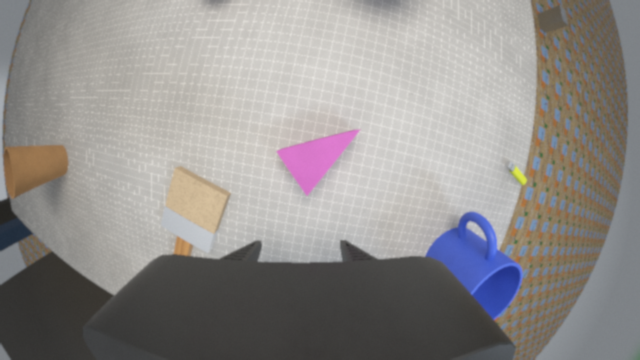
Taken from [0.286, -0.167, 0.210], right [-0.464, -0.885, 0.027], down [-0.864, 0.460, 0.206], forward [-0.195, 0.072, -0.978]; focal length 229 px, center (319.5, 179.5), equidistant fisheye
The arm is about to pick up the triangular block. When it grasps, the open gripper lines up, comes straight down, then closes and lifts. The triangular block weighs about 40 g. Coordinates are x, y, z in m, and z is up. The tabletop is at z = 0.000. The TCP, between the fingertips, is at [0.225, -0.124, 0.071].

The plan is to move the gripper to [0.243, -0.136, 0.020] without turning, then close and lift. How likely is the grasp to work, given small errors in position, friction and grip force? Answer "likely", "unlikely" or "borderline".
borderline

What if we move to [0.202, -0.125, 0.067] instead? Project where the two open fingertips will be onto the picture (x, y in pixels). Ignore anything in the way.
[280, 264] and [353, 263]

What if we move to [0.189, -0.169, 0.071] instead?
[342, 257] and [413, 251]

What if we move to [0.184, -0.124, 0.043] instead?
[294, 265] and [356, 264]

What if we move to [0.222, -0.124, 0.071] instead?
[263, 246] and [341, 246]
